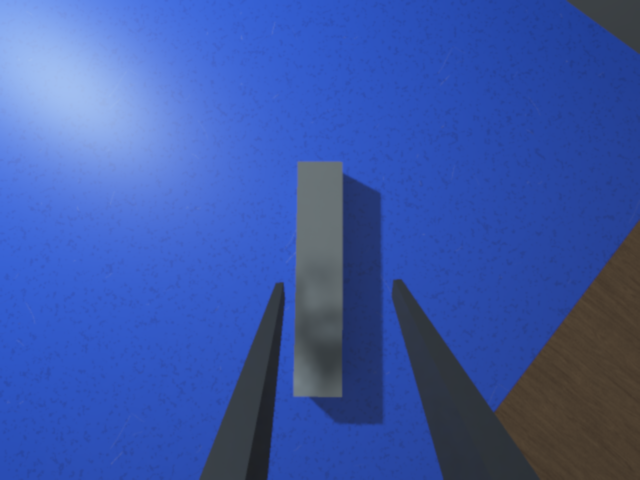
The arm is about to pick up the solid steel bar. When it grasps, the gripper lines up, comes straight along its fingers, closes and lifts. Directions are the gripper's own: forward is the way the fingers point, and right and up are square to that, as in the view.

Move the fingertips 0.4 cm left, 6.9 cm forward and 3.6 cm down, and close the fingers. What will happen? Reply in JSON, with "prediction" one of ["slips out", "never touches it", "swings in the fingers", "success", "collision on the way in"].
{"prediction": "success"}
